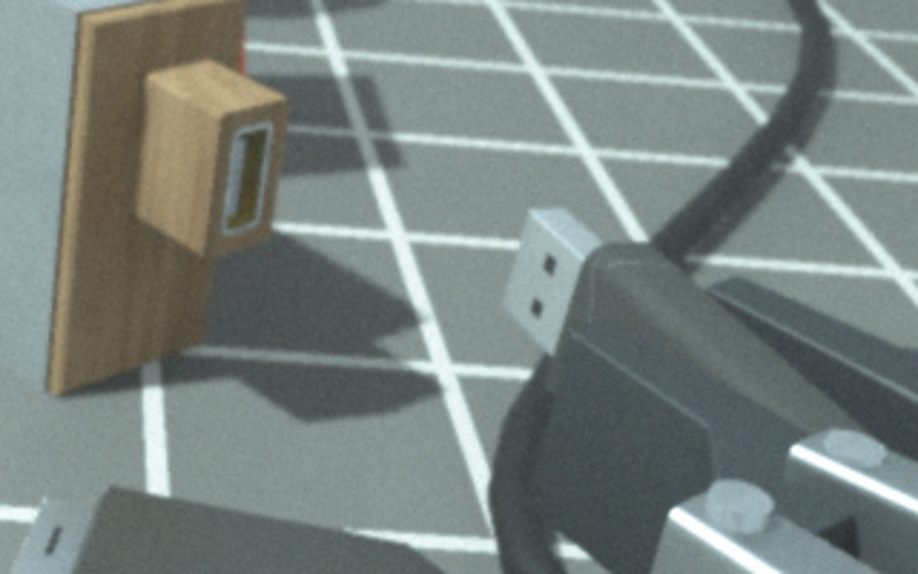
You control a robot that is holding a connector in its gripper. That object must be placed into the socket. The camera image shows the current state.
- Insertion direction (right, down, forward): [-0.63, -0.39, 0.67]
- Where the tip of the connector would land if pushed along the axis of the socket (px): (309, 142)
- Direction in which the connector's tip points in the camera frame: [-0.35, -0.49, 0.80]
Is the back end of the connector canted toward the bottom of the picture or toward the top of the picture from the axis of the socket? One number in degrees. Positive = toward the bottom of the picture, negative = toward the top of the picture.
12.4
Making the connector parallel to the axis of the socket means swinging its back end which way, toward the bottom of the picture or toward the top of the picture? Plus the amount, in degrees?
Up, 12.4°
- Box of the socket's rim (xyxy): [225, 126, 268, 231]
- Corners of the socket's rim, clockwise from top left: (237, 134), (268, 126), (255, 222), (225, 231)
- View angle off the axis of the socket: 50.9°
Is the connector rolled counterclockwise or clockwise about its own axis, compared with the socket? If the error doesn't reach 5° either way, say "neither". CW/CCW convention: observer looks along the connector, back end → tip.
neither
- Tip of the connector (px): (532, 257)
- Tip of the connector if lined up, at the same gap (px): (467, 301)
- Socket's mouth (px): (246, 179)
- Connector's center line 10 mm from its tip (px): (584, 307)
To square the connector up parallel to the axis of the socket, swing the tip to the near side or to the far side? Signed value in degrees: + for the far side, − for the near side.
-14.1
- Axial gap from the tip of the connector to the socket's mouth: 33.7 mm
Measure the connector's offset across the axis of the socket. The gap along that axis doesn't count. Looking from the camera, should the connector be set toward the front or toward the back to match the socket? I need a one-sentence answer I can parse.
It should be set toward the front.
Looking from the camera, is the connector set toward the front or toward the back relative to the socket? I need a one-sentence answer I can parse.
It is set toward the back.
